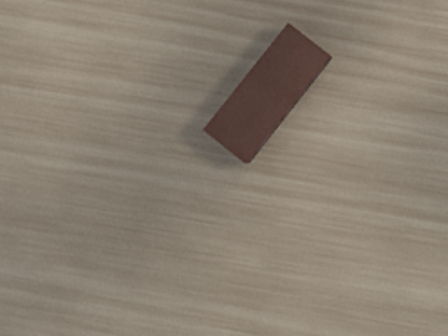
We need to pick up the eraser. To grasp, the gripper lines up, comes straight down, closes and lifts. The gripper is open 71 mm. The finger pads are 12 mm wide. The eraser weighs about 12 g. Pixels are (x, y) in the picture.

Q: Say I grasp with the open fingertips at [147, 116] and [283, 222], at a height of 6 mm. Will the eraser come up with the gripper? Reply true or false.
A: false
